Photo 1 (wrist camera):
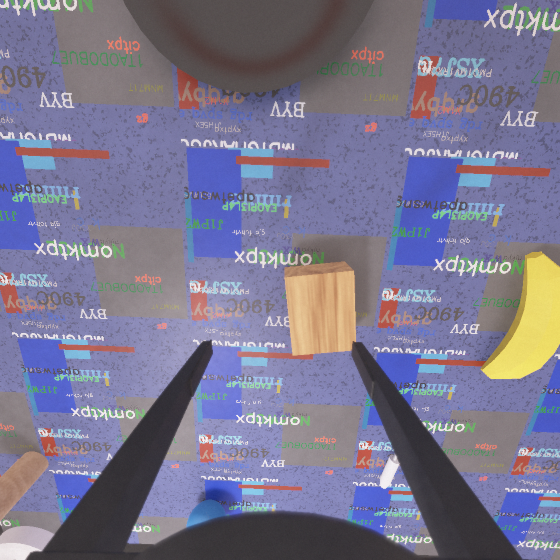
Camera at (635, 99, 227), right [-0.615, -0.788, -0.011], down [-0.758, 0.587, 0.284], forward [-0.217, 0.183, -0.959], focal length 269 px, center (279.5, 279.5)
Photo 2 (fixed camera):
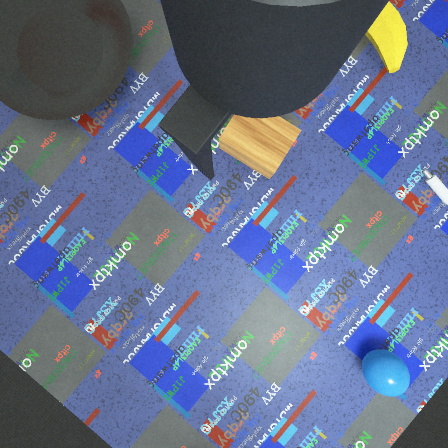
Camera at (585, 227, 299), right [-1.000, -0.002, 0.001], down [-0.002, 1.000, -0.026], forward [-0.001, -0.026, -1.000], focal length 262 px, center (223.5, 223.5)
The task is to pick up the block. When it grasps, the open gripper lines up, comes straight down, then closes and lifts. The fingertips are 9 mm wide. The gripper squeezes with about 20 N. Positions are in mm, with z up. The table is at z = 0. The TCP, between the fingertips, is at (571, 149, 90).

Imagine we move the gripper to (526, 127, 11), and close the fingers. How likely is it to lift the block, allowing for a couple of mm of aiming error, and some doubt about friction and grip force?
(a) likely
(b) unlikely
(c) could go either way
c

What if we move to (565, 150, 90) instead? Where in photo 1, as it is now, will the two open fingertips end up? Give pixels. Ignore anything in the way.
(219, 355) and (357, 356)

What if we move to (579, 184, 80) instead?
(167, 361) and (294, 362)

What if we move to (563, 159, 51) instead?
(223, 334) and (333, 335)

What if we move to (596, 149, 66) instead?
(196, 300) and (321, 301)

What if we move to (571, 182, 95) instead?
(168, 382) and (305, 383)

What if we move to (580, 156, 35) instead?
(215, 306) and (319, 307)

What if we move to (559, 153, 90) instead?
(221, 364) and (357, 365)
